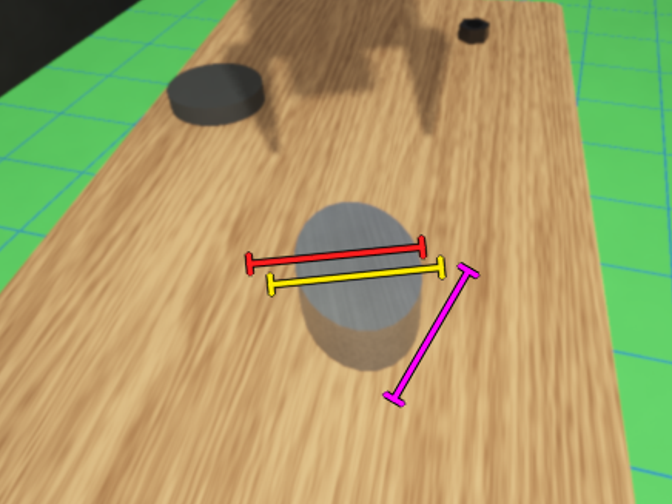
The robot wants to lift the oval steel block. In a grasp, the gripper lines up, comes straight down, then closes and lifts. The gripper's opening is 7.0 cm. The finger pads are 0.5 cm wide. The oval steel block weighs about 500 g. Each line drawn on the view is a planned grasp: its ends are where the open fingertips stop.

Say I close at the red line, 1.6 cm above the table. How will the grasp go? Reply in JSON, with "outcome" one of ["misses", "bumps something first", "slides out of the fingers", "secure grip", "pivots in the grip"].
{"outcome": "secure grip"}
